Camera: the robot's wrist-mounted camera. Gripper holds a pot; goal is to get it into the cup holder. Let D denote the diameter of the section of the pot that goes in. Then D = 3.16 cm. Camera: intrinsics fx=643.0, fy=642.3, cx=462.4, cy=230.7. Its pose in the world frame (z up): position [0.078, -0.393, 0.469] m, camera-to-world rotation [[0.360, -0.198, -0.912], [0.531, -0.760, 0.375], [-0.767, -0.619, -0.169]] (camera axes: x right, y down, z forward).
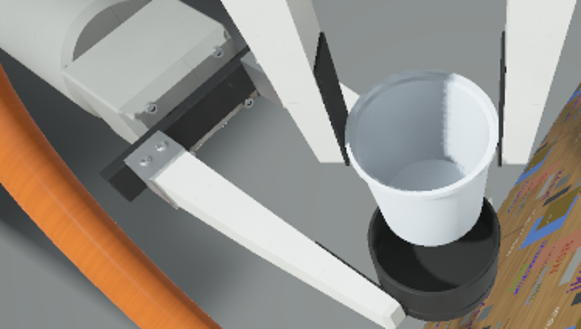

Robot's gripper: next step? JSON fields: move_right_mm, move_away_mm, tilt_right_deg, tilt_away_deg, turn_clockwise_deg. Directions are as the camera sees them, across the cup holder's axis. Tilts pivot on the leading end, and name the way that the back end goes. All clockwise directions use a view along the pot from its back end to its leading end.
{"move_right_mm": -0.4, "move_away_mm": -11.2, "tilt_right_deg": 1, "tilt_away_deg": 0, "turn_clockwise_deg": 0}
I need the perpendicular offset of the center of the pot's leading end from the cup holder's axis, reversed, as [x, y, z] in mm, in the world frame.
[2.9, -9.0, -6.0]
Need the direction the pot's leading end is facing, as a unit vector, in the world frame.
[-0.89, 0.01, -0.45]
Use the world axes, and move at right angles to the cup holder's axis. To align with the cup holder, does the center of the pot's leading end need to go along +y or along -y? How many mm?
-y, 9.0 mm
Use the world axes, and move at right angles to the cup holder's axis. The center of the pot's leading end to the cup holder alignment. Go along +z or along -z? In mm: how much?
-z, 6.0 mm
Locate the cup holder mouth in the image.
(434, 233)
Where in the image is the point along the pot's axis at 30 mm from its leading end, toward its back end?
(424, 146)
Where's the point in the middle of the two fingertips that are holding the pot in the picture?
(424, 148)
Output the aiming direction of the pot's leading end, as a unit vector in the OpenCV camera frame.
[0.03, 0.45, 0.89]
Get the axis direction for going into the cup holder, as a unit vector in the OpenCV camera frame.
[0.01, 0.45, 0.90]
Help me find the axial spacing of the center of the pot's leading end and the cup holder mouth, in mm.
0.5 mm
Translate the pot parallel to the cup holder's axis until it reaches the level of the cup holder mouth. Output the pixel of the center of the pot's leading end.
(432, 201)
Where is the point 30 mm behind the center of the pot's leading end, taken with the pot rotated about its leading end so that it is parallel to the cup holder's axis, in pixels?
(426, 146)
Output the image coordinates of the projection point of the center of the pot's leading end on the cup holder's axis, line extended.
(434, 232)
